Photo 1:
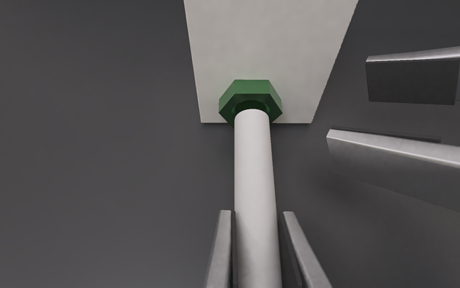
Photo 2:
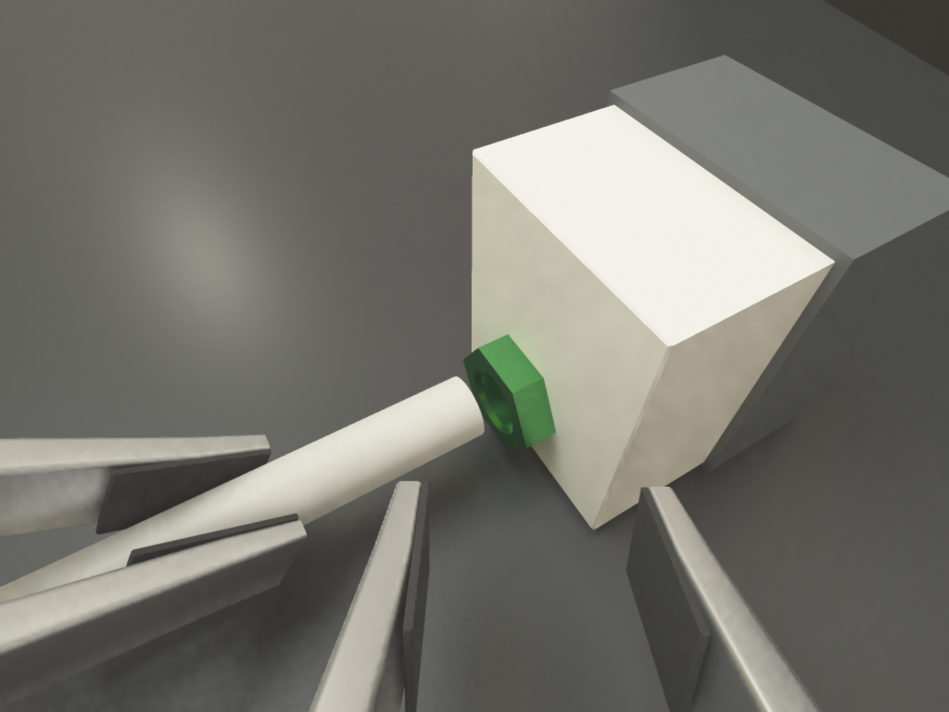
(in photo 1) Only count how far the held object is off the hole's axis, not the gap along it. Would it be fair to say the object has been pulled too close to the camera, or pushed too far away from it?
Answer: pulled
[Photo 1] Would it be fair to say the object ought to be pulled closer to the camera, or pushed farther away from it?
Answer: pushed
